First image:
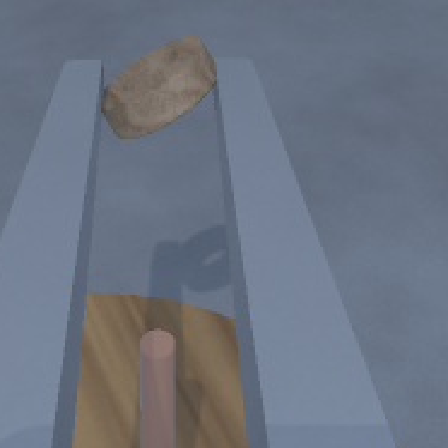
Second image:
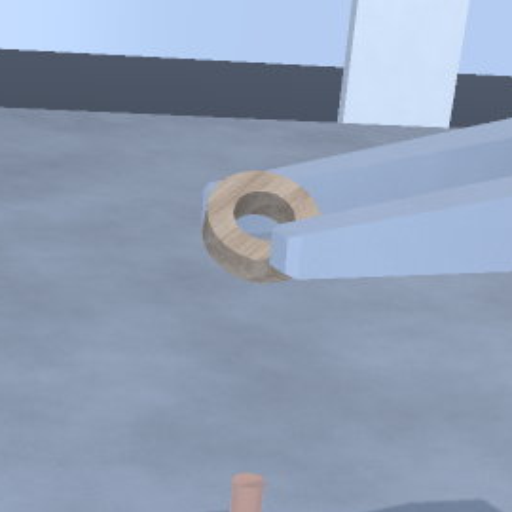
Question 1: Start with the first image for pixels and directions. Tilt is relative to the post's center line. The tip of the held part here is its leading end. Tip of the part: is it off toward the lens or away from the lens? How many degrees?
Toward the lens, 12°
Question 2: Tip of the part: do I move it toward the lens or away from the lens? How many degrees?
Away from the lens, 12°
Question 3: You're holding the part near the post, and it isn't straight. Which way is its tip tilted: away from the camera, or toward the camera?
toward
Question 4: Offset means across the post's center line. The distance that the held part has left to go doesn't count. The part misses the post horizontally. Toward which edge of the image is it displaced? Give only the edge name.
right
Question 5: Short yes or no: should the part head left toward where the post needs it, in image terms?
Yes
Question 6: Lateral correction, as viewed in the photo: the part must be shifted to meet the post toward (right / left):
Left
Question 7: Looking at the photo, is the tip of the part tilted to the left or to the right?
To the right.
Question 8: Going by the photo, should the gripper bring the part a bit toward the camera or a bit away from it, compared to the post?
A bit toward the camera, 2 mm.
